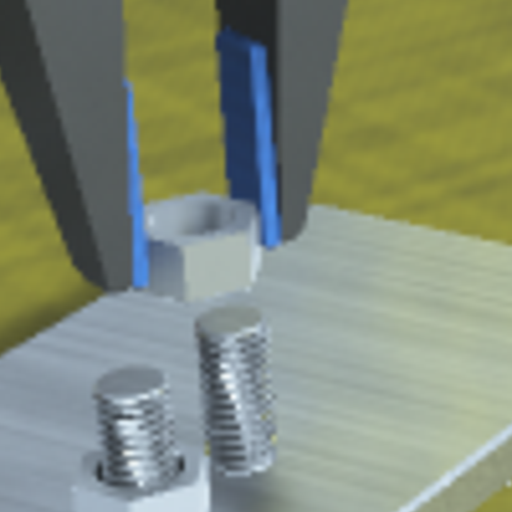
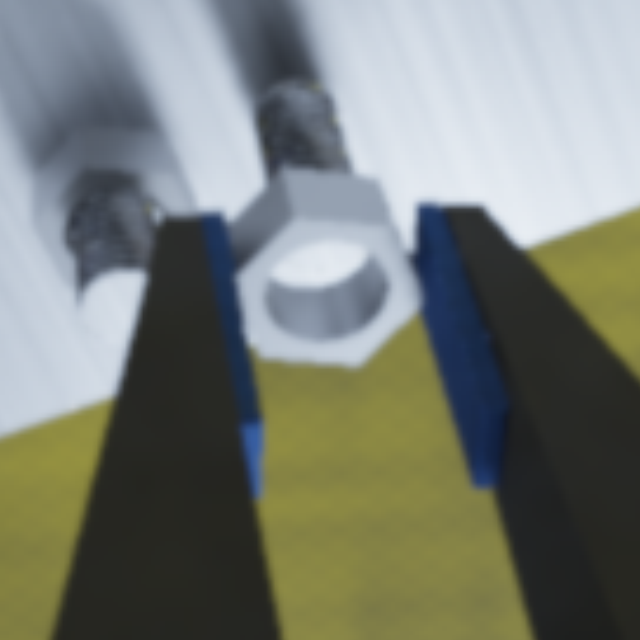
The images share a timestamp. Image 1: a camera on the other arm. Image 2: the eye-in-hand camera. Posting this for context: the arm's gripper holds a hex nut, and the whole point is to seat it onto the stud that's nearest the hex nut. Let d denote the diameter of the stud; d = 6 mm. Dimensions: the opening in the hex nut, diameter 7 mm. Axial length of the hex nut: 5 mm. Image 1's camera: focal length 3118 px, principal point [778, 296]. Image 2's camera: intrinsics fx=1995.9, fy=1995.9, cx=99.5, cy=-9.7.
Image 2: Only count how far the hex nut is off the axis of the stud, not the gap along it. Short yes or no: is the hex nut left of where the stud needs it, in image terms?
Yes
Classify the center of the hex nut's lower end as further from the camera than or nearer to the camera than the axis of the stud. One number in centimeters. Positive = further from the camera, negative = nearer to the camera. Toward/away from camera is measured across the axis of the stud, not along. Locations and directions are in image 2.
-0.3
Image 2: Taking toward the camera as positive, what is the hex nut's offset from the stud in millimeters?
3 mm
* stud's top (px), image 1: [230, 319]
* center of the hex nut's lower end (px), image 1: [197, 276]
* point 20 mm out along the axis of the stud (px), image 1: [211, 87]
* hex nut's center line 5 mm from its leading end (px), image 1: [192, 219]
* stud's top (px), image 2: [325, 235]
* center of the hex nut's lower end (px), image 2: [313, 237]
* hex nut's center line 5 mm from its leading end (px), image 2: [326, 292]
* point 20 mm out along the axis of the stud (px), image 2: [385, 473]
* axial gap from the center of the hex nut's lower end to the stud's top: 0.3 cm
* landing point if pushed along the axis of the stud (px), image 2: [304, 203]
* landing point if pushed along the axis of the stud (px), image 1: [200, 314]
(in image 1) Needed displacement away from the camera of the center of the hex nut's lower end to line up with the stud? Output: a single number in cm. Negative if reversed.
-0.1
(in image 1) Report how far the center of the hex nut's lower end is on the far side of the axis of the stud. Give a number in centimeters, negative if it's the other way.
0.1
